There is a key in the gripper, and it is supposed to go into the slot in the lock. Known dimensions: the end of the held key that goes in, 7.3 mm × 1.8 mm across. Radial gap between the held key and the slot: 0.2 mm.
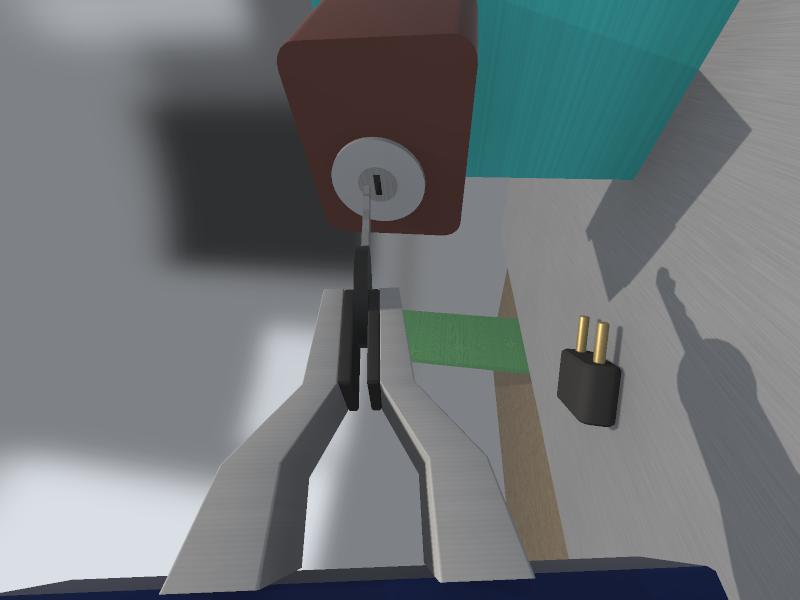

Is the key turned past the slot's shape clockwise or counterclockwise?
clockwise
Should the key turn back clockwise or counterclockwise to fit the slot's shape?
counterclockwise
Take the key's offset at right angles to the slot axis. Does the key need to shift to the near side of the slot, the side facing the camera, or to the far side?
far
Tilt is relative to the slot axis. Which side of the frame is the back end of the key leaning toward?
Right
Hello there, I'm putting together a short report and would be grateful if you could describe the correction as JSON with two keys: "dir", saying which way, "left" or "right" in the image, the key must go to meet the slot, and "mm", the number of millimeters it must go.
{"dir": "right", "mm": 3.0}
